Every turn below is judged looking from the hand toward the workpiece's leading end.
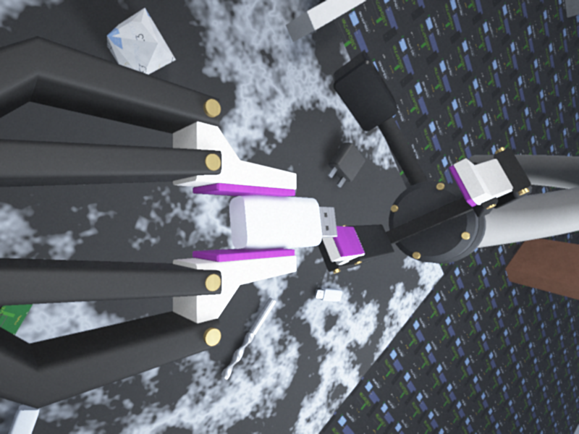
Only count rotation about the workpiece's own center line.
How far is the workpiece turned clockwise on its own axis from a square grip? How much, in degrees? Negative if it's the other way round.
-9
